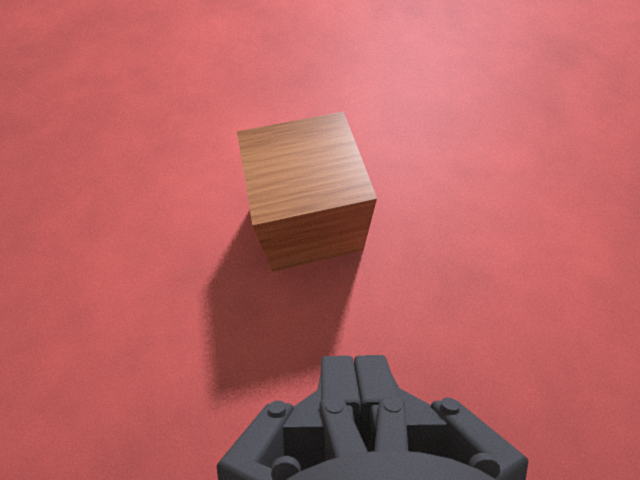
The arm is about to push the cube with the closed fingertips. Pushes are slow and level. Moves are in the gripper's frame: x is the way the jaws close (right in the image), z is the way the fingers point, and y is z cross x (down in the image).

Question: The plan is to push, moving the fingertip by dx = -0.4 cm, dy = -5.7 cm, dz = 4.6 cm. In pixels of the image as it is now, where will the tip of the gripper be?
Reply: (334, 204)

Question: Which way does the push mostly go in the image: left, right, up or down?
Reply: up

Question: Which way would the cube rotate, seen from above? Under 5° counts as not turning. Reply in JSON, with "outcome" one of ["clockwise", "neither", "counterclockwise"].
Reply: {"outcome": "counterclockwise"}

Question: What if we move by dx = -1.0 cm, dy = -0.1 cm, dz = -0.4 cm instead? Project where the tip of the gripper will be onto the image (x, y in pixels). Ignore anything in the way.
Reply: (325, 388)
